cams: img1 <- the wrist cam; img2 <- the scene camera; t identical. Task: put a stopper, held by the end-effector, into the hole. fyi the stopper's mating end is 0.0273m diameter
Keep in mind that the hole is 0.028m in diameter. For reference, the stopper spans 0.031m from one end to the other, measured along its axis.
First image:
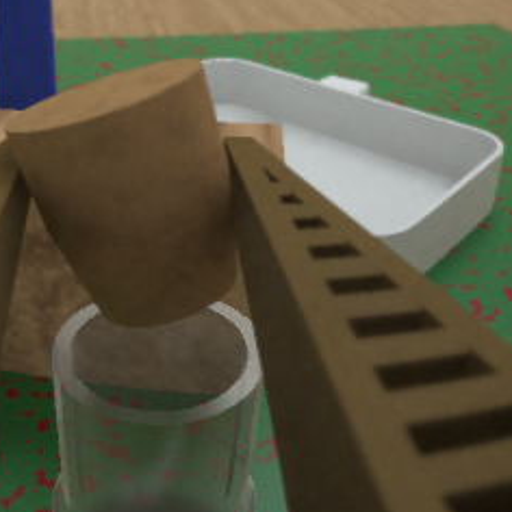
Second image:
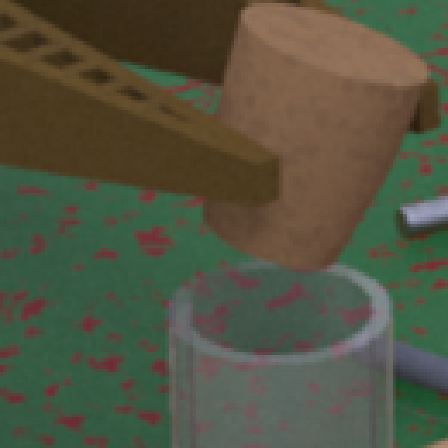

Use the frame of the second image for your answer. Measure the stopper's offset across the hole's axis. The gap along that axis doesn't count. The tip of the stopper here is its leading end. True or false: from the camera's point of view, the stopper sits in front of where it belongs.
True

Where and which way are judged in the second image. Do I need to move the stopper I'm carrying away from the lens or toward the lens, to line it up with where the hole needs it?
I need to move it away from the lens.

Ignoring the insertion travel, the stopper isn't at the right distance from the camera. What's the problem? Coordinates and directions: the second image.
It's too close to the camera.

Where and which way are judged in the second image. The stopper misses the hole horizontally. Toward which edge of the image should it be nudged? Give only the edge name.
right

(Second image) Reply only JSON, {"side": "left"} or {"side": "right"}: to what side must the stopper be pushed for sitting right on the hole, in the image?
{"side": "right"}

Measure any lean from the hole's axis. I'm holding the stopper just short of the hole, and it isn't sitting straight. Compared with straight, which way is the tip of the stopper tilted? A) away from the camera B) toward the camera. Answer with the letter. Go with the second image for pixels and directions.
B

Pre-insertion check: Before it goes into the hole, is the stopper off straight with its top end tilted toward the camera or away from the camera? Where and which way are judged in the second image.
Its top end is tilted 6° away from the camera.

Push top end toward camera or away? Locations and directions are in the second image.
toward

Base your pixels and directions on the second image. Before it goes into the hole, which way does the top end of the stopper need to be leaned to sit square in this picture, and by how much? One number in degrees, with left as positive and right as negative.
19°
